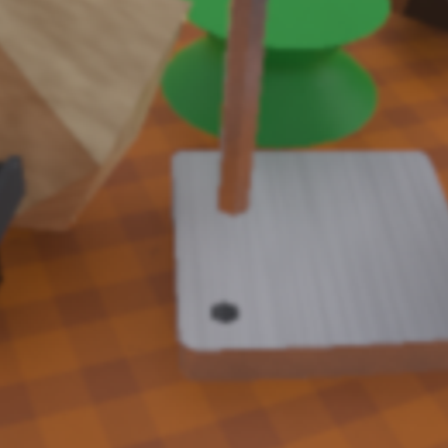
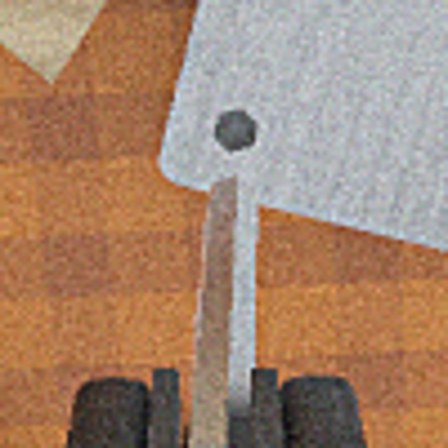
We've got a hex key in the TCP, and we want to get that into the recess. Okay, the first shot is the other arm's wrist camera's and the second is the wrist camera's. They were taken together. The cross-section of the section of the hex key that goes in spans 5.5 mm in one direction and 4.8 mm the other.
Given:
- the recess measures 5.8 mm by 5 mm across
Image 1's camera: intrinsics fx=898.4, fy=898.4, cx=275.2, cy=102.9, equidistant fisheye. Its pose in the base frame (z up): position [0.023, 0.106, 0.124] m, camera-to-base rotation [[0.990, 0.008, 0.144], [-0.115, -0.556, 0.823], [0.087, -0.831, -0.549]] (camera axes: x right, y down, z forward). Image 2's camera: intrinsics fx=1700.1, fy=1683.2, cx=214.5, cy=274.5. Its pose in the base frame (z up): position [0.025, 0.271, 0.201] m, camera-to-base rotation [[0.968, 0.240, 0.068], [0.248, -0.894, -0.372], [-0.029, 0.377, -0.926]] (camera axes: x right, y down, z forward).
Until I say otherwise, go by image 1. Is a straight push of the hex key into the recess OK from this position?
Yes. It's lined up and straight, so guide it straight in.
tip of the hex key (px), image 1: [232, 207]
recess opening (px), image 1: [224, 312]
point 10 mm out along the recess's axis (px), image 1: [227, 271]
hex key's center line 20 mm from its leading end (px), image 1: [240, 100]
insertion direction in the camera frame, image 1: [-0.09, 0.83, 0.55]
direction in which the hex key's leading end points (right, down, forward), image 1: [-0.09, 0.83, 0.55]
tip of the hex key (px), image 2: [231, 198]
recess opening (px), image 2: [235, 130]
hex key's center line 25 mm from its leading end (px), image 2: [226, 289]
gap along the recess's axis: 0.024 m
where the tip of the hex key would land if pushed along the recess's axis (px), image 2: [236, 129]
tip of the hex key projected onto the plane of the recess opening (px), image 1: [224, 312]
